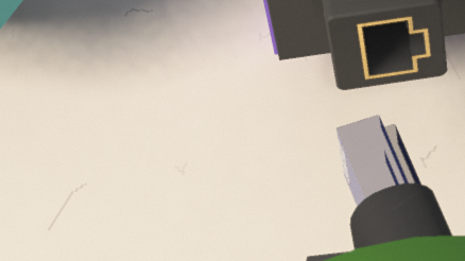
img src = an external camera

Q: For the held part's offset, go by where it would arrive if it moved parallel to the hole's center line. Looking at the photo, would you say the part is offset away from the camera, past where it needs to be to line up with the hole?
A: Yes
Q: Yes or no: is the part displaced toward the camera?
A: No
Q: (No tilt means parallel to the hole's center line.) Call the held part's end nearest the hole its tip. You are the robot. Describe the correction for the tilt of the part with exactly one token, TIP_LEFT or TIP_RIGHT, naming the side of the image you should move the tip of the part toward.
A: TIP_RIGHT
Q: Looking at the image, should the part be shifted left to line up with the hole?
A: No
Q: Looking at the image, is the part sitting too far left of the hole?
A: Yes
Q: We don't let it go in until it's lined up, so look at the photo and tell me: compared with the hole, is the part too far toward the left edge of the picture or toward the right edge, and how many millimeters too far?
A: Toward the left edge, 6.2 mm
